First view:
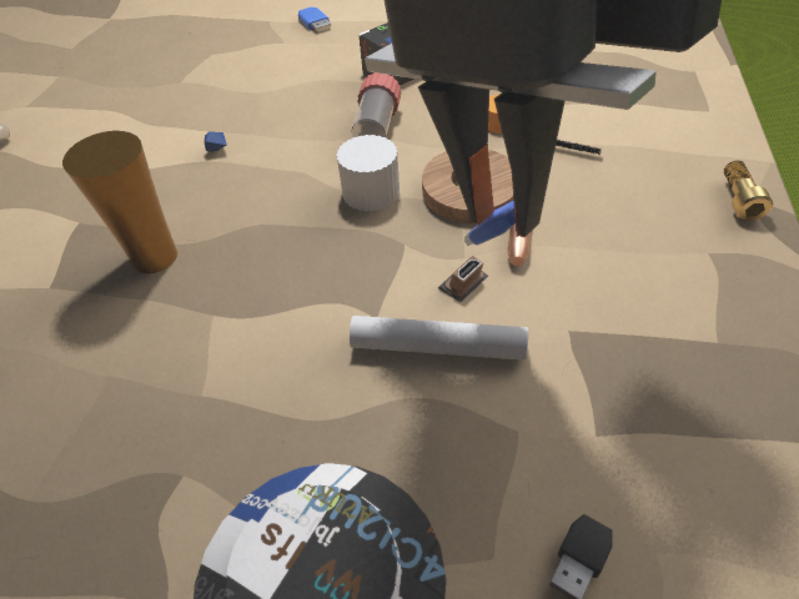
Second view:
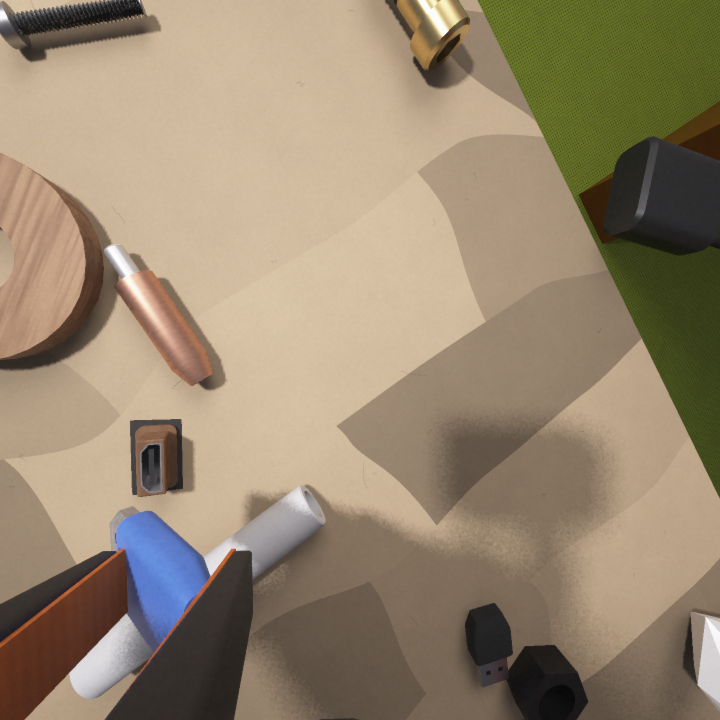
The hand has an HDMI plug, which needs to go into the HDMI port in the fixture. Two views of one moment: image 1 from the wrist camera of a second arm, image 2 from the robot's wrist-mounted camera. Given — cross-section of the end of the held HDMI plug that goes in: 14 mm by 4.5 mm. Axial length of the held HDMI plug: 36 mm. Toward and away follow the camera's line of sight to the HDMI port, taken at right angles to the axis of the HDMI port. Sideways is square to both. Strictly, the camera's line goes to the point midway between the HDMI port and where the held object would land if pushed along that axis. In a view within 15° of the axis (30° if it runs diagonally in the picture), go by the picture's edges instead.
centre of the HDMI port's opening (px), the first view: (468, 268)
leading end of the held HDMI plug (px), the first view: (474, 233)
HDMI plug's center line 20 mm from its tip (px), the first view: (497, 222)
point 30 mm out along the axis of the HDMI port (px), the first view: (479, 231)
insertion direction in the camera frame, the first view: [-0.09, 0.54, 0.84]
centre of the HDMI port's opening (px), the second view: (151, 468)
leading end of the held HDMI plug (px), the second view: (122, 539)
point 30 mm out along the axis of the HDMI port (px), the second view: (126, 514)
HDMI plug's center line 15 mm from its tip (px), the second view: (149, 571)
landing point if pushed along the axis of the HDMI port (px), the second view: (150, 483)
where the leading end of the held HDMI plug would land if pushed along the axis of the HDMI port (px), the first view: (462, 273)
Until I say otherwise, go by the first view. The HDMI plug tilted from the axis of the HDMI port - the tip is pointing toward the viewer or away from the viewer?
away
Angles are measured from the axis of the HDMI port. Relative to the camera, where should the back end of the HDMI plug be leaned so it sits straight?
Away from the camera
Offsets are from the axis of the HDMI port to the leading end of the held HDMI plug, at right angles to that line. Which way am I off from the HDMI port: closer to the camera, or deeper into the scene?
Closer to the camera.
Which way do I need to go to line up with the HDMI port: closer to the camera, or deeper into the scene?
Deeper into the scene.
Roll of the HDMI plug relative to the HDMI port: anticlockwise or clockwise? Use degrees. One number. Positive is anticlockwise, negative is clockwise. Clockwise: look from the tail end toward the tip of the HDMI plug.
+1
